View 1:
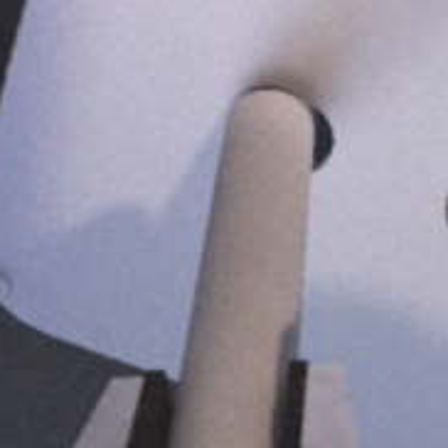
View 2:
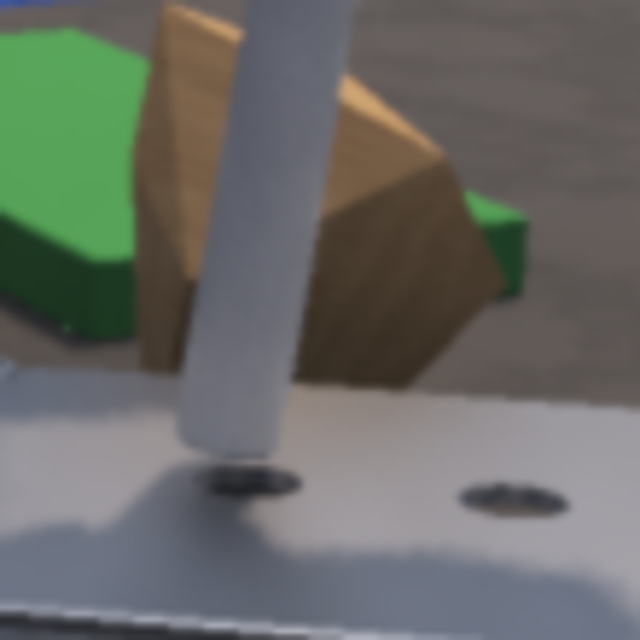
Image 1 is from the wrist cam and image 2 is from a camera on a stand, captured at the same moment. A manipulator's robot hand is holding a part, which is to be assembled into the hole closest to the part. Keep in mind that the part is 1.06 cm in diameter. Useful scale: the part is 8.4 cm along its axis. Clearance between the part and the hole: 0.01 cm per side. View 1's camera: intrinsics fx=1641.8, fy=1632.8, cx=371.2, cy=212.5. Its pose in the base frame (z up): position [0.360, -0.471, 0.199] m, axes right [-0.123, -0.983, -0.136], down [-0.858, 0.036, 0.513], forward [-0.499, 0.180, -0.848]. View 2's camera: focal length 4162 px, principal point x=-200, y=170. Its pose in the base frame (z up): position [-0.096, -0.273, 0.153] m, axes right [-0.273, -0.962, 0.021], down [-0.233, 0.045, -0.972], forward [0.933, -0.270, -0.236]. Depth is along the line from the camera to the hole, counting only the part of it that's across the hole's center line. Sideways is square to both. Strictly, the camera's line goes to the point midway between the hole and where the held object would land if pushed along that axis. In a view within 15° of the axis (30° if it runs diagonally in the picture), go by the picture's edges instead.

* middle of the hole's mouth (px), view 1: x=290, y=137
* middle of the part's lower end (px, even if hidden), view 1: x=270, y=127
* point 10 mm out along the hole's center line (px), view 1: x=274, y=178
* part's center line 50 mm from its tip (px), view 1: x=241, y=357
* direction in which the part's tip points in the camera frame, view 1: [0.00, -0.48, 0.88]
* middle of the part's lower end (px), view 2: x=224, y=448
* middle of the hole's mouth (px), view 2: x=248, y=481
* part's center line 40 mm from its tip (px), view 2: x=292, y=54
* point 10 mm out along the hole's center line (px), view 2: x=253, y=384
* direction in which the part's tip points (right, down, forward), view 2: [-0.15, 0.97, 0.17]
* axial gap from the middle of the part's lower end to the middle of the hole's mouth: 2.6 mm
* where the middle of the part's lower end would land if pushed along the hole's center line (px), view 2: x=223, y=473
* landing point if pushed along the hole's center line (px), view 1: x=274, y=117

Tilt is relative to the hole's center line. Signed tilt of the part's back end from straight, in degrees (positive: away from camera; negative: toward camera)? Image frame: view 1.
-5°

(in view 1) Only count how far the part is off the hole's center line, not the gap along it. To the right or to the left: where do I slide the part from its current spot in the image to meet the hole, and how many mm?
To the right, 2.7 mm

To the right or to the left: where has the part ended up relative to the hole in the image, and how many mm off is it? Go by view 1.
To the left, 2.7 mm

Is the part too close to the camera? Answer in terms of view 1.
Yes.

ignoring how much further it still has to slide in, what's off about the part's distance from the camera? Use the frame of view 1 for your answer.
it's too close

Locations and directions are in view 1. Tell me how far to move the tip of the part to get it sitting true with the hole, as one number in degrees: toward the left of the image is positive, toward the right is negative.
-6°
